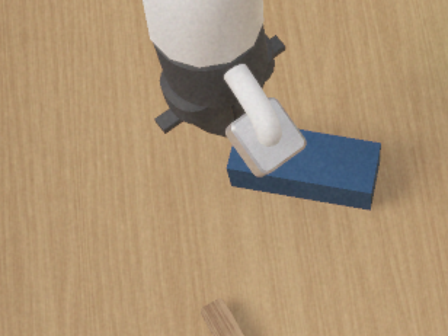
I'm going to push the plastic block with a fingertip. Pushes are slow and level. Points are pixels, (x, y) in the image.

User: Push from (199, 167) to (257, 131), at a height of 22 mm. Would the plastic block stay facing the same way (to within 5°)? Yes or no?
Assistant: No
